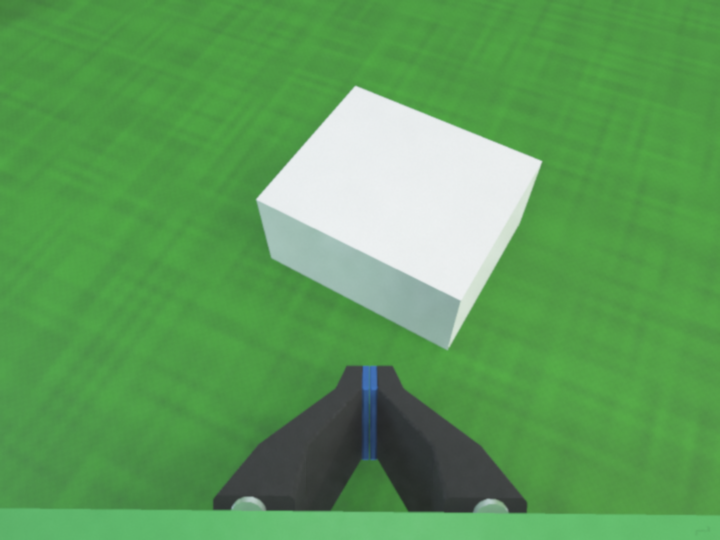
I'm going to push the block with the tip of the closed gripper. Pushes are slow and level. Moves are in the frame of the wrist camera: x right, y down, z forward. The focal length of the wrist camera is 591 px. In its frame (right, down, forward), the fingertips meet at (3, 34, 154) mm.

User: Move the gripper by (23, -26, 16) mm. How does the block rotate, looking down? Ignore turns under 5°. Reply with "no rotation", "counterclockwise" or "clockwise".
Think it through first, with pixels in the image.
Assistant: The push goes from (369, 398) to (448, 294).
In the image, it goes mostly up.
The center of mass is at (399, 212). Projected to the push's height, it's at (398, 224).
The push's line passes right of the center of mass.
Pushing up, right of the center of mass, turns it counterclockwise.
Answer: counterclockwise

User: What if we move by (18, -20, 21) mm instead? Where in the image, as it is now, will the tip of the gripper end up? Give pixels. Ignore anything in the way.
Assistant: (427, 317)
